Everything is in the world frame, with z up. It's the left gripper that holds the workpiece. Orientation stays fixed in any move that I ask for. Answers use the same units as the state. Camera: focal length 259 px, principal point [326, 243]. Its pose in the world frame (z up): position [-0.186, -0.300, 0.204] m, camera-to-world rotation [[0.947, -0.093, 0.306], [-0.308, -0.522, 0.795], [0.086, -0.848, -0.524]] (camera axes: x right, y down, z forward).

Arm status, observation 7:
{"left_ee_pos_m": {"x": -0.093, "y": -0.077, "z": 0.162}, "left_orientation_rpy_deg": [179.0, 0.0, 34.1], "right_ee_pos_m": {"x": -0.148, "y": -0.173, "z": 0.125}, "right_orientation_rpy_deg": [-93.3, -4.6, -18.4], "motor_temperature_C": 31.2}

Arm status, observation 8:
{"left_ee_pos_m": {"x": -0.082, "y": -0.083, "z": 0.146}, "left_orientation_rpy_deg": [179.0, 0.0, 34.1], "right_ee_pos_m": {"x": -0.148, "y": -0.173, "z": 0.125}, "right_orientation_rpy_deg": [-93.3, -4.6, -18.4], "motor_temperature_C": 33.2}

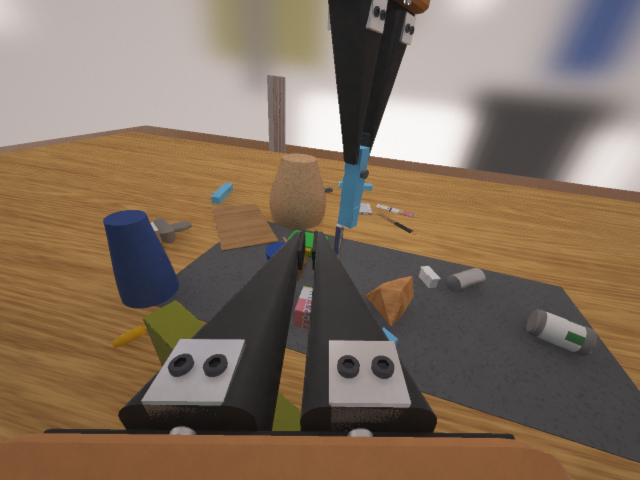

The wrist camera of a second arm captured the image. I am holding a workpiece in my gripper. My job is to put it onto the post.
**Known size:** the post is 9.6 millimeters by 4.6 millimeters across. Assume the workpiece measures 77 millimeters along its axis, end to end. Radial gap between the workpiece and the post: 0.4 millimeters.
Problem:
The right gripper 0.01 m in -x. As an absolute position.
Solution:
{"x": -0.158, "y": -0.173, "z": 0.125}
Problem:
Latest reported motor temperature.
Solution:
33.2 C
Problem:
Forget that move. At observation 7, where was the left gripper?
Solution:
{"x": -0.093, "y": -0.077, "z": 0.162}
